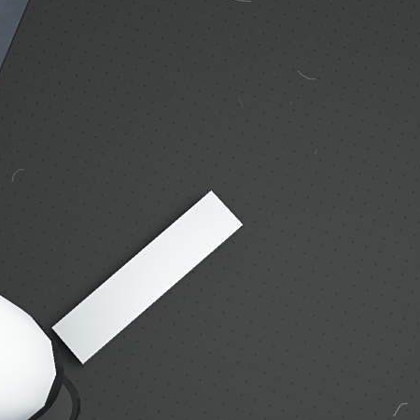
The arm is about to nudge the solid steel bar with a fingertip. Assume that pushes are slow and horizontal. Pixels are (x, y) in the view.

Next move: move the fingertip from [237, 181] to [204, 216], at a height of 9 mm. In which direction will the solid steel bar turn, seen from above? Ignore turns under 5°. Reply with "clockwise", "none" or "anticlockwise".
none
